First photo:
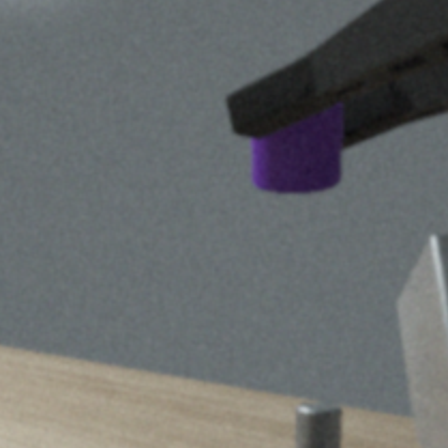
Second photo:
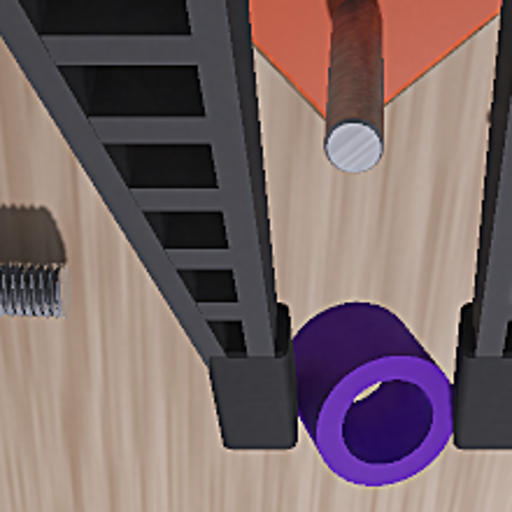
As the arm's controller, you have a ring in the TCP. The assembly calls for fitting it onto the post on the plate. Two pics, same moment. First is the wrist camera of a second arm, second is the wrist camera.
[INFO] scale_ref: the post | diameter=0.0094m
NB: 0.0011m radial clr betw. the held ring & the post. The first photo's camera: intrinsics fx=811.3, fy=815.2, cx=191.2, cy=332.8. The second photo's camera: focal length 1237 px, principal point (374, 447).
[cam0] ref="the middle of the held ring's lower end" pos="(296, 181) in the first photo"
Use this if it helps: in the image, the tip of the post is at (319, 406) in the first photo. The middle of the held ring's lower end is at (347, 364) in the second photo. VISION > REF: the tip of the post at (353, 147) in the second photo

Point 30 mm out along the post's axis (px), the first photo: (325, 257)
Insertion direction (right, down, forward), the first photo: [-0.02, 0.99, 0.11]
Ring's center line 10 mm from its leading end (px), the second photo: (372, 400)
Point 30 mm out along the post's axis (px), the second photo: (351, 253)
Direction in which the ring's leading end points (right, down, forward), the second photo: [-0.32, -0.50, 0.80]
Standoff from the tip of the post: 45.1 mm
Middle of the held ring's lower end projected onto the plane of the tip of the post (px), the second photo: (352, 190)
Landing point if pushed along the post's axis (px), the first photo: (288, 401)
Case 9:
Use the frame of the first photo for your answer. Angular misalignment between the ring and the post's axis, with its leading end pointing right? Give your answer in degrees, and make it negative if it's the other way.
2
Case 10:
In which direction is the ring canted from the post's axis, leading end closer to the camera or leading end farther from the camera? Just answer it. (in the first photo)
Farther
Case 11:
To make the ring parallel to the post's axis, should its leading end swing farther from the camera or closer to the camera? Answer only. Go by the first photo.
Closer
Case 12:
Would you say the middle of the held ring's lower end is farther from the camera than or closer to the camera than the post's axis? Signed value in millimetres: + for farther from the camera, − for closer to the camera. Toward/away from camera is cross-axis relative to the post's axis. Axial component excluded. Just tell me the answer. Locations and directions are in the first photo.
3.9
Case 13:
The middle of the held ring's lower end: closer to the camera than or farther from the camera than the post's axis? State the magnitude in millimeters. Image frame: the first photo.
3.9 mm farther
